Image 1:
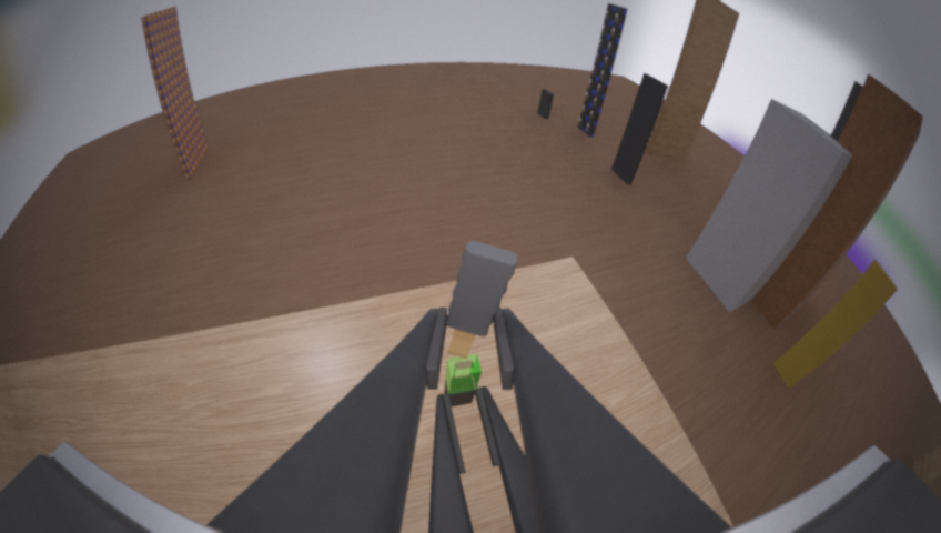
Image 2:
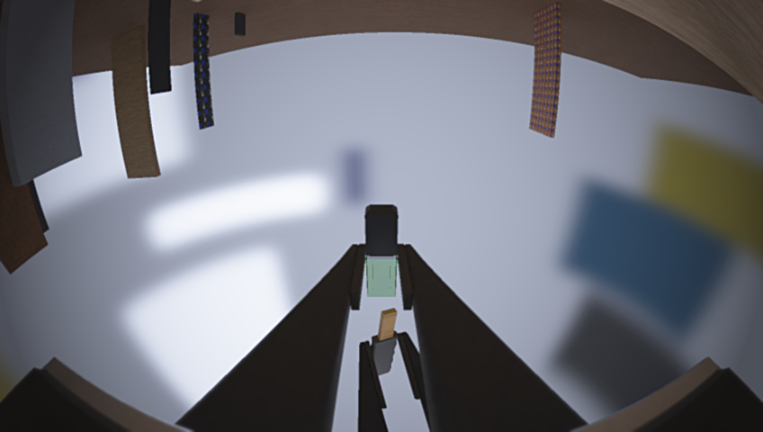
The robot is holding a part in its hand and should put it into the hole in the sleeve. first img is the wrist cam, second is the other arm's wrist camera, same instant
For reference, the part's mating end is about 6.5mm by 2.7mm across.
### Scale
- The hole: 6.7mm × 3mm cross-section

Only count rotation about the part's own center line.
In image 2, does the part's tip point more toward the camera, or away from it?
toward
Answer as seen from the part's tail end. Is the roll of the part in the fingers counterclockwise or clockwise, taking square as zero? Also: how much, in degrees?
clockwise, 12°
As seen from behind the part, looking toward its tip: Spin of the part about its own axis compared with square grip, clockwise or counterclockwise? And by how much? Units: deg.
clockwise, 12°
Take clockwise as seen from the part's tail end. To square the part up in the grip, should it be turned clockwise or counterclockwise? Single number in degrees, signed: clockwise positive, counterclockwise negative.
-12
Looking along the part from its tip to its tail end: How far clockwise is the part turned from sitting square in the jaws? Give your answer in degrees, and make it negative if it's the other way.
-12
